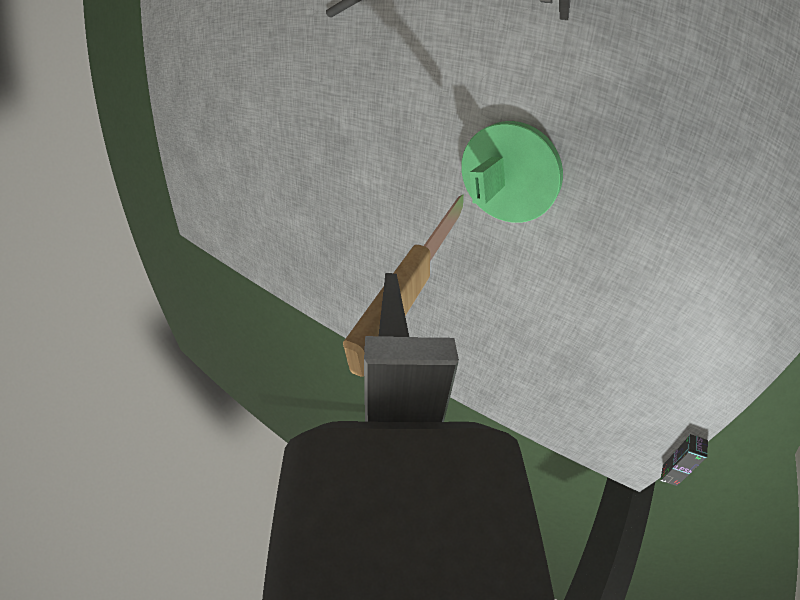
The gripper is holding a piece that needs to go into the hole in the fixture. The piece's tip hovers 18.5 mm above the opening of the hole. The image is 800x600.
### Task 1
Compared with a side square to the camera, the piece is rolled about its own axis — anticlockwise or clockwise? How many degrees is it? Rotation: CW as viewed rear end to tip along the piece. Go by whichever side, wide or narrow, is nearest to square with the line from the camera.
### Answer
Anticlockwise, 25 degrees

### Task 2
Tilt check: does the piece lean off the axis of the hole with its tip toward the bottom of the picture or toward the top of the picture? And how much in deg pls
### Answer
Up, 6 degrees

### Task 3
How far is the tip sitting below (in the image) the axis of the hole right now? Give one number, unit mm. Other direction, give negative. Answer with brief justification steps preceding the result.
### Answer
Tip at x=462, y=200, hole at x=477, y=188
Gap along the axis ≈ 18.5 mm
Pushed straight in, it lands at x=473, y=191
Its miss has a component of 4.5 px toward the bottom of the picture
Scale that way ≈ 1.35 px/mm
Offset = 4.5 / 1.35 = 3.3 mm
So: 3.3

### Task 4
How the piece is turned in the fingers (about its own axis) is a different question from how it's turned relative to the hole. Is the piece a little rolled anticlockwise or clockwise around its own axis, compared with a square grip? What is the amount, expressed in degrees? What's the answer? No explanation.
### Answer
Anticlockwise, 1 degree

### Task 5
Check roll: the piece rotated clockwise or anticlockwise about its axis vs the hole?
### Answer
Clockwise

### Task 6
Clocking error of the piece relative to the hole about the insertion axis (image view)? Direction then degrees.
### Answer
CW 12 deg

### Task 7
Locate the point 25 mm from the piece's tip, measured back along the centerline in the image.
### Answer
x=449, y=220

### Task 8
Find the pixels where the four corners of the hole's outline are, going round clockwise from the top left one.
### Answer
x=475, y=177, x=478, y=177, x=480, y=198, x=477, y=198

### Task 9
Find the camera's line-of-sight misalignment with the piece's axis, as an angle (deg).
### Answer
34 degrees

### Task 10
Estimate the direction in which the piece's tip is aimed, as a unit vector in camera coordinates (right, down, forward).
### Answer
[0.43, -0.65, 0.62]

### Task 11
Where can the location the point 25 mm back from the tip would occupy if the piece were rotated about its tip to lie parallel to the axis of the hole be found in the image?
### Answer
x=445, y=215

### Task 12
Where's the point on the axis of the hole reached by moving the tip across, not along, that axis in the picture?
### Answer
x=466, y=197
